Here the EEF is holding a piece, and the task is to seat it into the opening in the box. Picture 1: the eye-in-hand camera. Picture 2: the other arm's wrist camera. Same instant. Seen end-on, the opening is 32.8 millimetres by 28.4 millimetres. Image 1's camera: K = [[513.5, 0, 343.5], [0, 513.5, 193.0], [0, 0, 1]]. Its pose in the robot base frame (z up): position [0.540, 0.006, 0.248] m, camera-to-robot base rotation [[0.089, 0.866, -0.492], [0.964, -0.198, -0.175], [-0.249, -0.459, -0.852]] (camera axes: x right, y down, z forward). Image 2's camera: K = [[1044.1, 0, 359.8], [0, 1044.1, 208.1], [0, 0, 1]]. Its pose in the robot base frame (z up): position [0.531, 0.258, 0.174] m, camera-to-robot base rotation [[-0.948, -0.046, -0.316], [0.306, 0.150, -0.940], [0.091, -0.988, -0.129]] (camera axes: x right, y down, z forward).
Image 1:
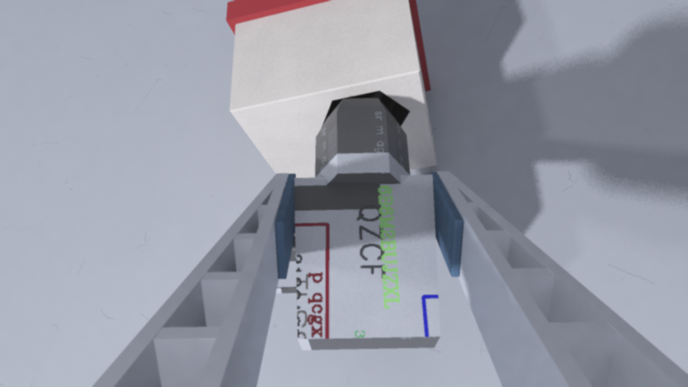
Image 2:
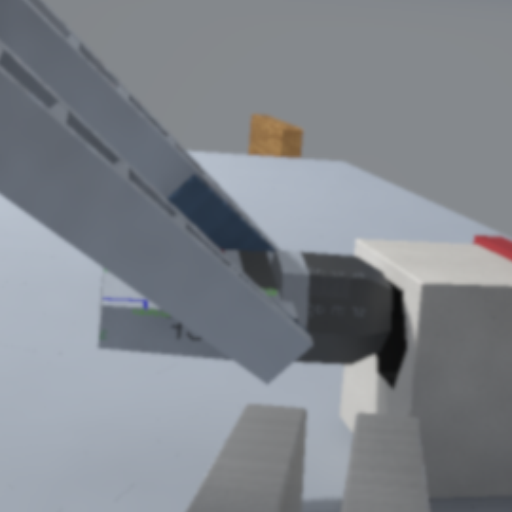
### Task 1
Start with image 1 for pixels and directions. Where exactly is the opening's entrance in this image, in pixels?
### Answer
(364, 120)
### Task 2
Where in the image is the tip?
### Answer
(360, 117)
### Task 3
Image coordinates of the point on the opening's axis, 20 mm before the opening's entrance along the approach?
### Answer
(369, 167)
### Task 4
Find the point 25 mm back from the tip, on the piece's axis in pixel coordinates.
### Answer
(362, 179)
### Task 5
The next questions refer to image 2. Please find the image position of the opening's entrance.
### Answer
(389, 332)
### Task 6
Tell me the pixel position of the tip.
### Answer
(381, 311)
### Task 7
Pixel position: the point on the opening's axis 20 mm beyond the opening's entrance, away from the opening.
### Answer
(321, 331)
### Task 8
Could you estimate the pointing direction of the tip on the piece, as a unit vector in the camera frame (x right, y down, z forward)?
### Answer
[0.96, 0.08, 0.25]
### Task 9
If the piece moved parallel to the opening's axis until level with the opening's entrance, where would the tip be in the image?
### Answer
(391, 311)
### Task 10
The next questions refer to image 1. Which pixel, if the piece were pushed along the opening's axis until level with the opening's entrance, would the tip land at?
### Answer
(359, 110)
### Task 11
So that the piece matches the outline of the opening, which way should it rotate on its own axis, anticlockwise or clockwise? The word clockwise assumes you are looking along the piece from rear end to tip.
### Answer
anticlockwise
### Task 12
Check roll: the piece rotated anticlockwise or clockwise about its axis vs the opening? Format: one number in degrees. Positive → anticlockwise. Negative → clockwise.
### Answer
-13
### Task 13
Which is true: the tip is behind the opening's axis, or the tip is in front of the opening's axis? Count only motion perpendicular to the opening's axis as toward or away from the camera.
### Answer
in front
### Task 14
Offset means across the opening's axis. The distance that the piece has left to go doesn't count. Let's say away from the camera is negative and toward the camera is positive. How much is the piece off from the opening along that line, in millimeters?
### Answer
+6 mm
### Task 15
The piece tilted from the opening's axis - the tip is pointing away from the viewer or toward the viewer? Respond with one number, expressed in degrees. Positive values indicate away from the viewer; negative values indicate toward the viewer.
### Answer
1
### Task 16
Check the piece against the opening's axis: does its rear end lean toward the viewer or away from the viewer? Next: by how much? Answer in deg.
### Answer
1° toward
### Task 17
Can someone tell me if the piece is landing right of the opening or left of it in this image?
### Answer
It's landing left of it.
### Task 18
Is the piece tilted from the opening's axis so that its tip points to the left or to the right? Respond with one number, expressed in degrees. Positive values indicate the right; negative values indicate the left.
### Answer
2
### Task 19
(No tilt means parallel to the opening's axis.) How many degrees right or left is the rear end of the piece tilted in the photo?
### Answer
2° left.
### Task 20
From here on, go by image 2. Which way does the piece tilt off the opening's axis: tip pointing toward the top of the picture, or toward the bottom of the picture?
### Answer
down
